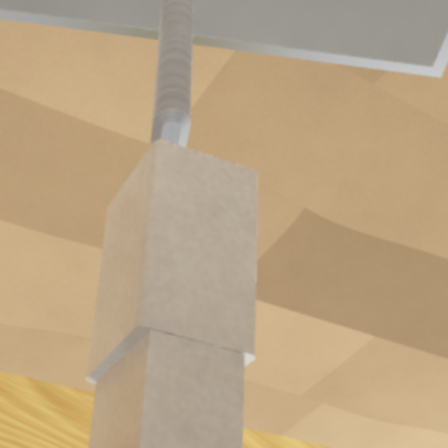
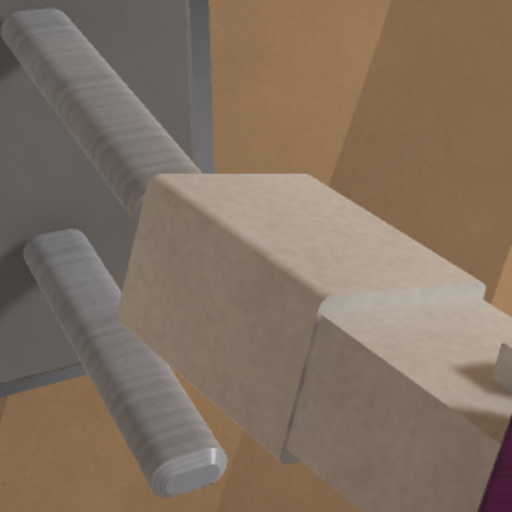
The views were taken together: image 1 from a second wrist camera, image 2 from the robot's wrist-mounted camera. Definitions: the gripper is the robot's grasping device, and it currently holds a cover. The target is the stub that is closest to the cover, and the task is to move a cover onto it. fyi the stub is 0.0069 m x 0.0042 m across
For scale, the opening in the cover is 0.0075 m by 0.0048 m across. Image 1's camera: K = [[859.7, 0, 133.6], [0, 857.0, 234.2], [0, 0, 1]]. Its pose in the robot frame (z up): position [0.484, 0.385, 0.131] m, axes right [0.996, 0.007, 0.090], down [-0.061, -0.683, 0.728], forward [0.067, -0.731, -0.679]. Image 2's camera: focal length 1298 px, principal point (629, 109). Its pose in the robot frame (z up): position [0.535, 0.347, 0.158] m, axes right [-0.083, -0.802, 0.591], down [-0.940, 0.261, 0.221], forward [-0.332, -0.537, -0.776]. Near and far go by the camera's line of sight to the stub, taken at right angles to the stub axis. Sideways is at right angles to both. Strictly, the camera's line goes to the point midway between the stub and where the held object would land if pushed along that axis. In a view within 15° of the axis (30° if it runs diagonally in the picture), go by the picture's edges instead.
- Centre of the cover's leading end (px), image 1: (180, 189)
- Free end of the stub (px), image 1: (170, 137)
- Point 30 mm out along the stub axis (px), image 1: (158, 350)
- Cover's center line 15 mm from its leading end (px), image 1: (170, 313)
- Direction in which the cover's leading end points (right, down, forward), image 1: [0.09, -0.84, 0.54]
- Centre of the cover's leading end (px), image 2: (217, 244)
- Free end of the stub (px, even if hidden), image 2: (180, 212)
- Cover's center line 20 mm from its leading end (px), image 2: (379, 363)
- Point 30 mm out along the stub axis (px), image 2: (336, 410)
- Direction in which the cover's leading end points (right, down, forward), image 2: [-0.73, -0.33, 0.60]
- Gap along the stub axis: 9 mm
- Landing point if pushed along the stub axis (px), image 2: (179, 197)
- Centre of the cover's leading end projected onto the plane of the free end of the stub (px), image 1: (182, 139)

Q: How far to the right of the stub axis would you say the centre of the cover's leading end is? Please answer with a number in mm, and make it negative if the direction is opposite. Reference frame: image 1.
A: 1

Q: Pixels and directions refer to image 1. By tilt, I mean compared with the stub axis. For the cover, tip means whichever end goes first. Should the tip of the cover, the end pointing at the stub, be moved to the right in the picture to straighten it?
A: No

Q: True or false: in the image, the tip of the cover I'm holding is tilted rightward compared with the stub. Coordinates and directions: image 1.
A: True

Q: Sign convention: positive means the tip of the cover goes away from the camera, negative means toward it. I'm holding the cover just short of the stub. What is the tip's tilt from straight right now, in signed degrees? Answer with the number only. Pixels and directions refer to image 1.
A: -11

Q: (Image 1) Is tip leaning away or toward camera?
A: toward

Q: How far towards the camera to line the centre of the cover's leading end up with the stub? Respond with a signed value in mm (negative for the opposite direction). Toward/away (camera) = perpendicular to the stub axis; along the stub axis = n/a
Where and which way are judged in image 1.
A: 0

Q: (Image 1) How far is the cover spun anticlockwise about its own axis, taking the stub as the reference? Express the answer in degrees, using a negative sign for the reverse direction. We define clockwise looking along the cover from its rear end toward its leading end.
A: -16

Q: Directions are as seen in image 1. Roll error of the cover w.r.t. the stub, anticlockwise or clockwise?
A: Clockwise

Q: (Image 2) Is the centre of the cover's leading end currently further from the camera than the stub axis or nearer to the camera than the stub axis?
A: Nearer
